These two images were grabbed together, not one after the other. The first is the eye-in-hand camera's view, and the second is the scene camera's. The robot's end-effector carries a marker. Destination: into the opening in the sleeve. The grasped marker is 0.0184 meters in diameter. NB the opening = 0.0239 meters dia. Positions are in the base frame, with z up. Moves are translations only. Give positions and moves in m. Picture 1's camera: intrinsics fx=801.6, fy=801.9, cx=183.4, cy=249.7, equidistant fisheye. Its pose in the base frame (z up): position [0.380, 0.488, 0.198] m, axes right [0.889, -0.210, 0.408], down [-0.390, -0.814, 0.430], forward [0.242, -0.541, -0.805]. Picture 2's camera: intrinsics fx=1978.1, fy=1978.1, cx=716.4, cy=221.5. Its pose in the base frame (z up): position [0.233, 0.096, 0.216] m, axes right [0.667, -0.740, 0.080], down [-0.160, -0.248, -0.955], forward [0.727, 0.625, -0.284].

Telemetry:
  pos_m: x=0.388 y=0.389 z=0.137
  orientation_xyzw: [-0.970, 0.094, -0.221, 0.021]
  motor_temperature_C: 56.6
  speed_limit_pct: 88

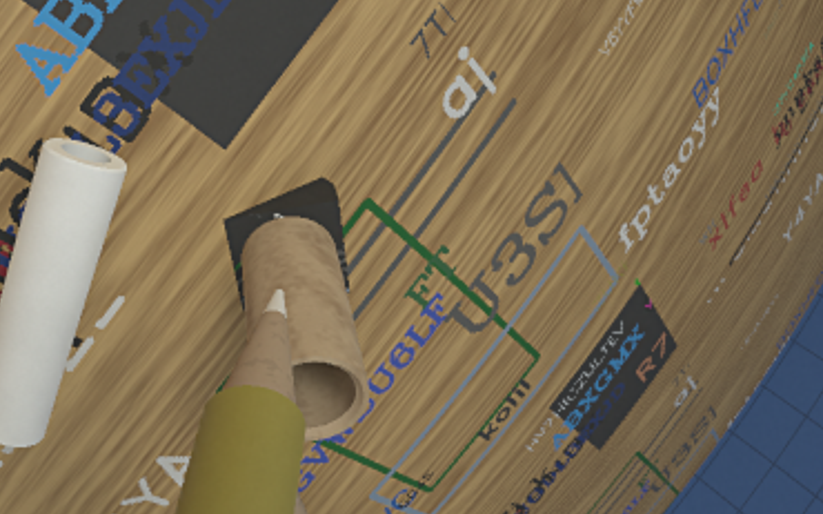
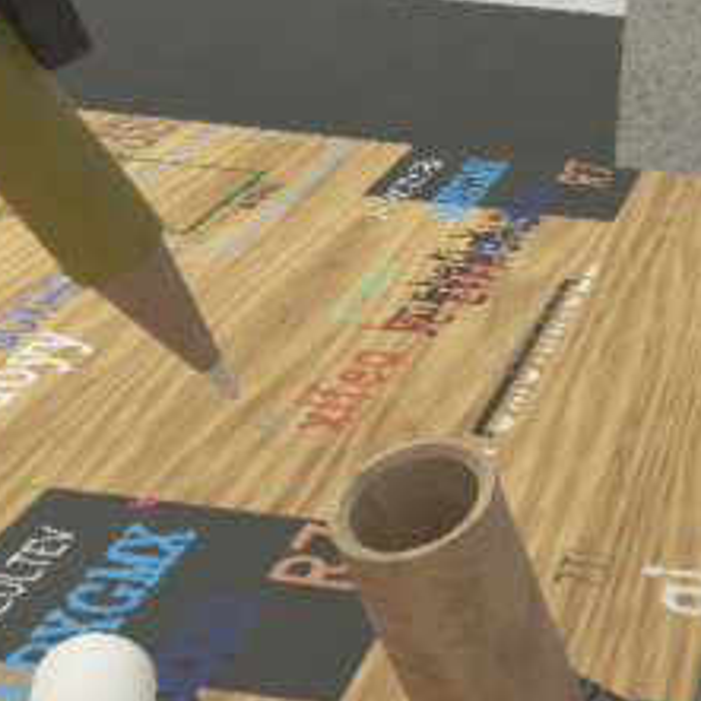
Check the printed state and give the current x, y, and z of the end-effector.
x=0.388 y=0.389 z=0.137
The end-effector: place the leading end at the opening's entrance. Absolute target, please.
x=0.395 y=0.346 z=0.130
